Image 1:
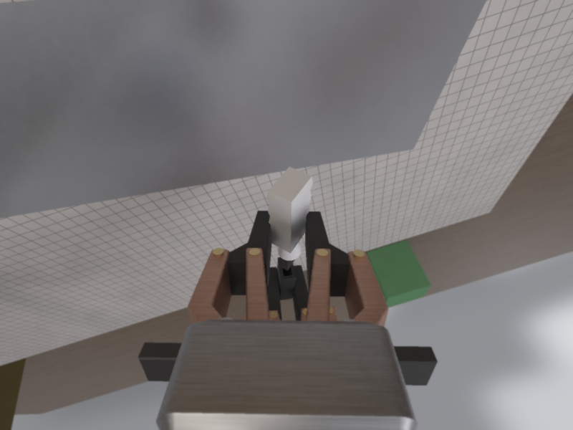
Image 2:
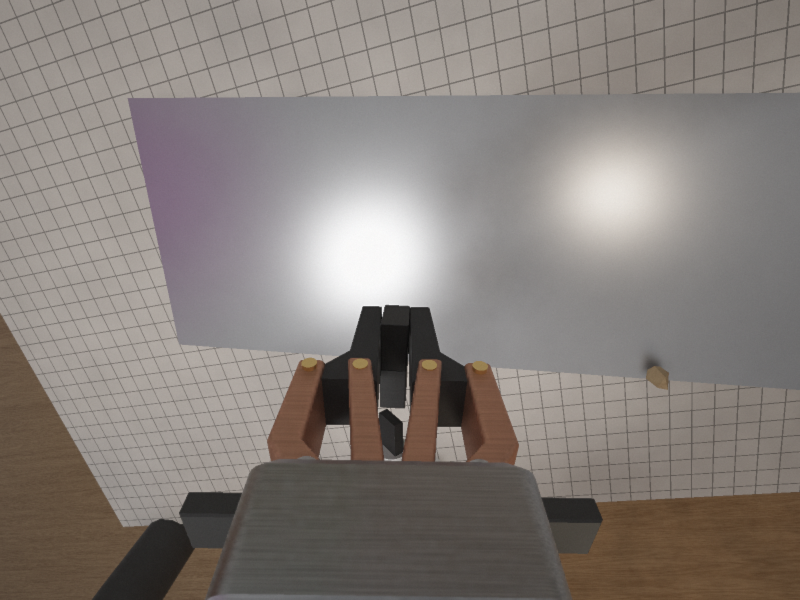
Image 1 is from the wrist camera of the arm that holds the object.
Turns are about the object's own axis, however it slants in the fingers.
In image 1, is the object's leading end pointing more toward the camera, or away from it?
away
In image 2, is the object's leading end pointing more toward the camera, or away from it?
toward
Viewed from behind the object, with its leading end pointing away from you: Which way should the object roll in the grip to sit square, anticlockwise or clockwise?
anticlockwise
